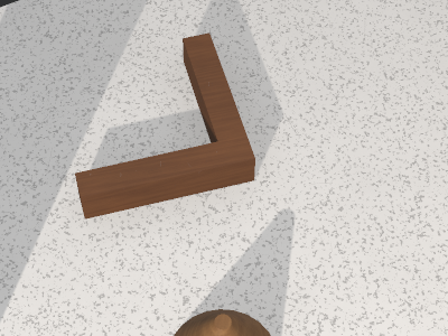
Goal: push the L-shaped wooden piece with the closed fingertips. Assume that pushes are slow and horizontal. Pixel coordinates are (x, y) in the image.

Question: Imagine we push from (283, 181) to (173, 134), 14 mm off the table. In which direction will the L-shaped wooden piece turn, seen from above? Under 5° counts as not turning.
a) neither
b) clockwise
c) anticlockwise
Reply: a
